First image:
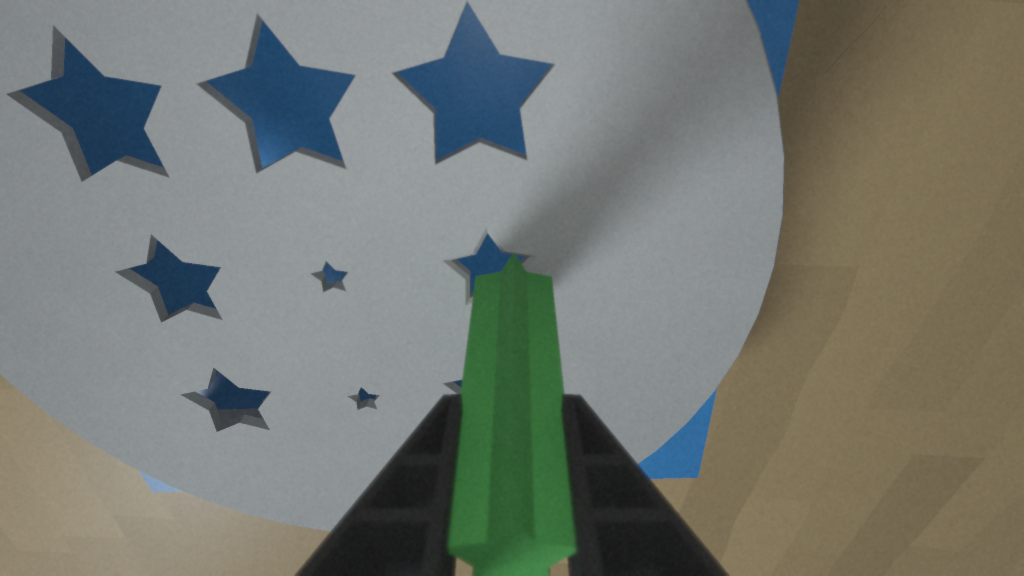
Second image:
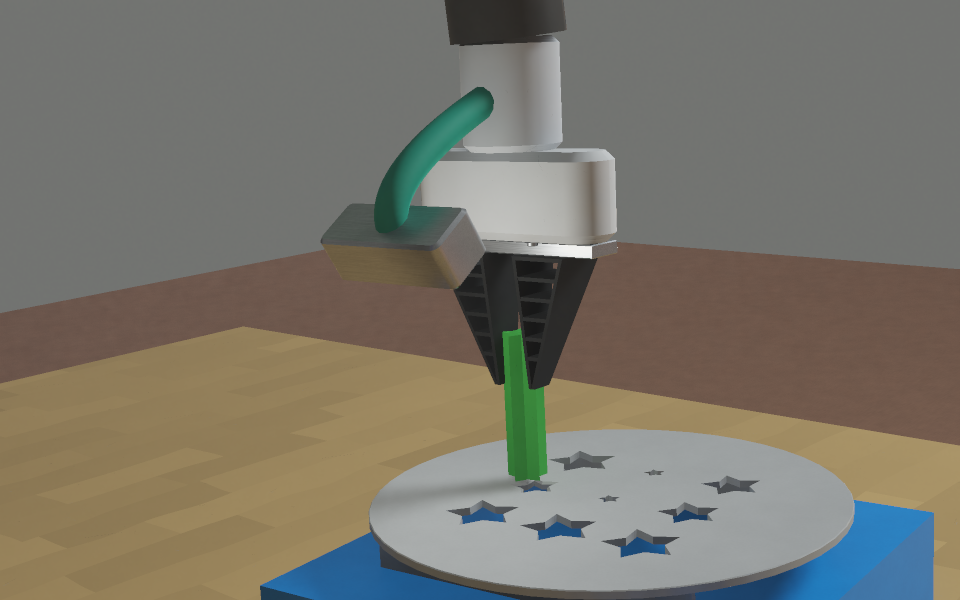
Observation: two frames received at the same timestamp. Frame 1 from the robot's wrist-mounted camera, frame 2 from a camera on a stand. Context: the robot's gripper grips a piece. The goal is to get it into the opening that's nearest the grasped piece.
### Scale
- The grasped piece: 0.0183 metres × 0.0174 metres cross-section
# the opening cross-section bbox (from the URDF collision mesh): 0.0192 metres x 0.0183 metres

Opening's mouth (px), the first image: x=490, y=271
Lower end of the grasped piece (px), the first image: x=513, y=286
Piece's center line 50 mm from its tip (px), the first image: x=512, y=451
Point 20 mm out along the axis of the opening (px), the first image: x=486, y=319
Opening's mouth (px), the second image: x=534, y=485
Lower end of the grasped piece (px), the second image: x=527, y=475
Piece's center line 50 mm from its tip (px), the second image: x=523, y=371
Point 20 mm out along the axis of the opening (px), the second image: x=533, y=443
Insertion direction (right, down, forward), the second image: [0.05, 0.98, 0.19]
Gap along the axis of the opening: 3 mm
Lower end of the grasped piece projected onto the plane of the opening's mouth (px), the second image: x=528, y=482
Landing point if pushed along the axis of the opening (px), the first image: x=513, y=280

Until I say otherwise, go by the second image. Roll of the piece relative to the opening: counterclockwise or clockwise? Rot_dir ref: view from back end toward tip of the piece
Clockwise

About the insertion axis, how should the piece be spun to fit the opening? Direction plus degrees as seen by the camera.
CCW 3.0°

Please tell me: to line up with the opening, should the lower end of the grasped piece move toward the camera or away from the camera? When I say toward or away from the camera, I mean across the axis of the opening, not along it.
Toward

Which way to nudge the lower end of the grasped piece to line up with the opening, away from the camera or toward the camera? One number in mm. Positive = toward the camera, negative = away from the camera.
5

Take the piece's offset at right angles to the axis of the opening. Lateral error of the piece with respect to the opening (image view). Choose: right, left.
Left

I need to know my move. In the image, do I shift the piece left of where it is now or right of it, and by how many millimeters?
Right of it, 3 mm

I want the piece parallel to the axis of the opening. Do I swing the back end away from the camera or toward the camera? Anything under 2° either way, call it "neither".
neither

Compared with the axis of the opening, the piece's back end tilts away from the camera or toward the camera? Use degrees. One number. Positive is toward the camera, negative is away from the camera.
0.0
